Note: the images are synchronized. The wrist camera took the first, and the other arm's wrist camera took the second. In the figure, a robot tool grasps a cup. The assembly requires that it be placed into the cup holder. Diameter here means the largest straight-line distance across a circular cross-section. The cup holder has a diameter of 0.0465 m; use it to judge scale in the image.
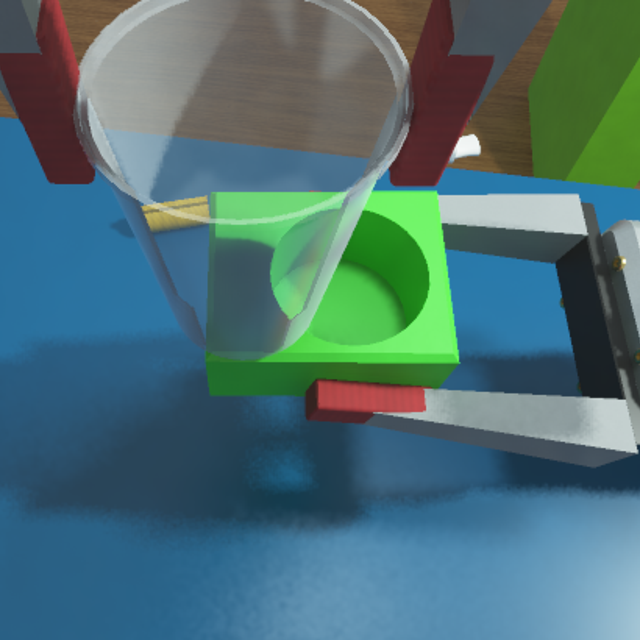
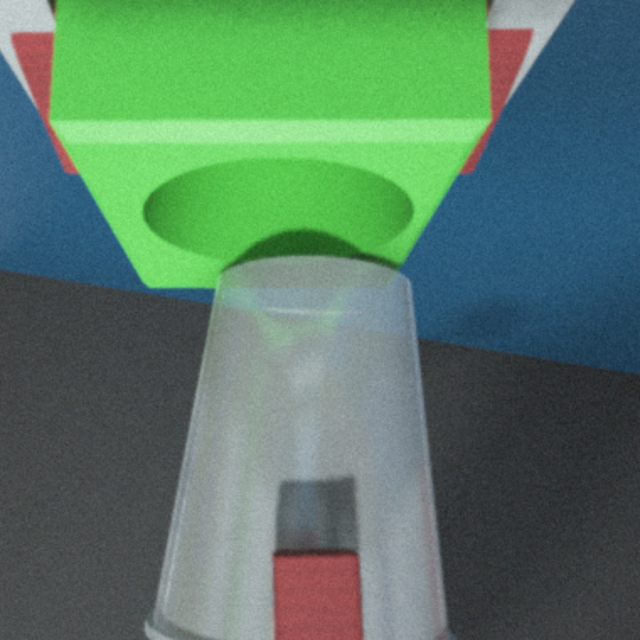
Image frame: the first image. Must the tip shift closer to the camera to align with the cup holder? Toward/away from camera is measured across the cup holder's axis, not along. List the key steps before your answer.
The first image: tip at (244, 294), cup holder at (349, 273)
The second image: tip at (313, 287), cup holder at (276, 221)
Let g be the gap along the axis, d the offset away from the first image's camera, and s the offset to the right in the first image
s ≈ -29.0 mm
In the first image it looks -13.5 mm out along the axis: 0.53 g + 0.84 d + 0.12 s = -13.5
In the second image it looks 14.0 mm out along the axis: 0.93 g - 0.07 d - 0.37 s = 14.0
Solving: g = 2.5 mm, d = -13.5 mm
=> no
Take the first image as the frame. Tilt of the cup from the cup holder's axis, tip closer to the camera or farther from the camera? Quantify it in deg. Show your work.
If it were straight, the cup would be seen about 29° from end-on
It's seen about 31° from end-on
Its rear end leans 31 - 29 = 2° farther from the camera, so its tip points closer to the camera
=> 2° closer
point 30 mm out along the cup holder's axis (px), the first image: (368, 211)
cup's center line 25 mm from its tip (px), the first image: (243, 242)
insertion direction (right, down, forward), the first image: [0.02, 0.37, 0.93]
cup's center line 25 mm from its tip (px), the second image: (308, 401)
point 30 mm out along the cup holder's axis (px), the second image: (275, 392)
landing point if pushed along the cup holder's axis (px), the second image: (313, 276)
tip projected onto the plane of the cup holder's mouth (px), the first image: (244, 298)
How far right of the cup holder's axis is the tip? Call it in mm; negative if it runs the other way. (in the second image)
+7.0
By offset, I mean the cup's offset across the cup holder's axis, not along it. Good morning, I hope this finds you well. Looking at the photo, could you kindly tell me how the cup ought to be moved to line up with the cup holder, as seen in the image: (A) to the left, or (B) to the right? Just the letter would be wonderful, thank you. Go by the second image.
A
